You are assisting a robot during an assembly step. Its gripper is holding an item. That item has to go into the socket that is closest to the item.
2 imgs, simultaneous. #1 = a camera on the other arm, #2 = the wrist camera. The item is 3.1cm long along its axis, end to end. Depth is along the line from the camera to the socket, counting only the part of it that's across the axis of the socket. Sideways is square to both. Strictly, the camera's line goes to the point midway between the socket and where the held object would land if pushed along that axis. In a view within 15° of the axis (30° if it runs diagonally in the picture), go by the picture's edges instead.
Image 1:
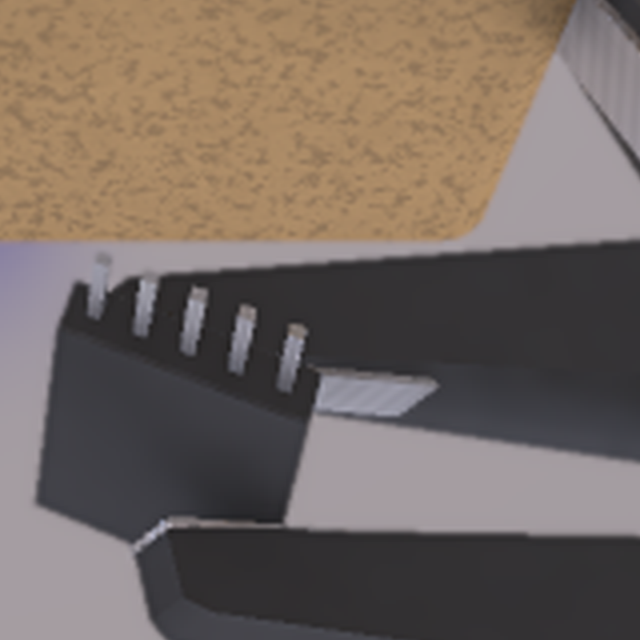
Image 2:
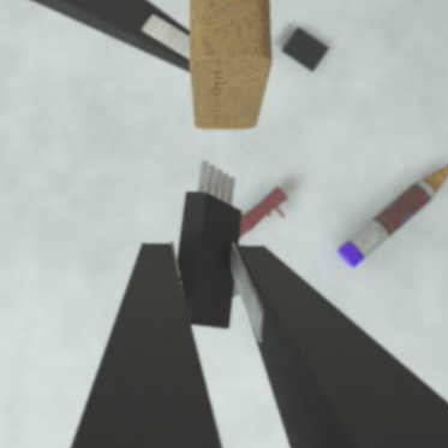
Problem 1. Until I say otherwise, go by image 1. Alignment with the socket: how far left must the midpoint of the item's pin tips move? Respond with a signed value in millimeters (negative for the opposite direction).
-0.1
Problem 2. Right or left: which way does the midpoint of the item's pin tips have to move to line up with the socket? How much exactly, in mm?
Right, 0.1 mm
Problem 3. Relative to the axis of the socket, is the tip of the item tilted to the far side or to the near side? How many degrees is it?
Far side, 7 degrees
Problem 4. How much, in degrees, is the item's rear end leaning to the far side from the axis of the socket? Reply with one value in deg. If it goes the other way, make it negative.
-7
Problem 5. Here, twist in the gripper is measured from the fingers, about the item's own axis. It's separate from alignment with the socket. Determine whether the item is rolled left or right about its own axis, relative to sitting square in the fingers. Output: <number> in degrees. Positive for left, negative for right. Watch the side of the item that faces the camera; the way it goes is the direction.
32
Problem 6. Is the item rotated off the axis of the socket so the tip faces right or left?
Left
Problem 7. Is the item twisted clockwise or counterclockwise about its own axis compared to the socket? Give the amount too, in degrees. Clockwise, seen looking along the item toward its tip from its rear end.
Counterclockwise, 24 degrees
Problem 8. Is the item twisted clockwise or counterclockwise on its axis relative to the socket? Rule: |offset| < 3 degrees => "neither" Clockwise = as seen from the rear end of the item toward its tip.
Counterclockwise
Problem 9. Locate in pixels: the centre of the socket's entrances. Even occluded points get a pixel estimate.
(235, 158)
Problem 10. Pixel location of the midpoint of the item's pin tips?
(198, 294)
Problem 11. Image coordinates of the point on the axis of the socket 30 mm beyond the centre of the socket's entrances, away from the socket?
(180, 367)
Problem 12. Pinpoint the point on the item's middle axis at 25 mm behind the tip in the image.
(162, 486)
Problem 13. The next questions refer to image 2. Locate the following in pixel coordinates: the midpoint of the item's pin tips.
(219, 169)
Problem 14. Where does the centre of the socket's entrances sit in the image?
(218, 84)
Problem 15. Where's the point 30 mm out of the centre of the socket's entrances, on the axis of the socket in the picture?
(219, 225)
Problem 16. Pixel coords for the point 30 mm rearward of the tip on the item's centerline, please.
(201, 320)
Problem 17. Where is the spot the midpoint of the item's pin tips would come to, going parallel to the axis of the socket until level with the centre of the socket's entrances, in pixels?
(218, 84)
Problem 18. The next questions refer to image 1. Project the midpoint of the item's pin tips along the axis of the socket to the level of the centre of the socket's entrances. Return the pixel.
(234, 158)
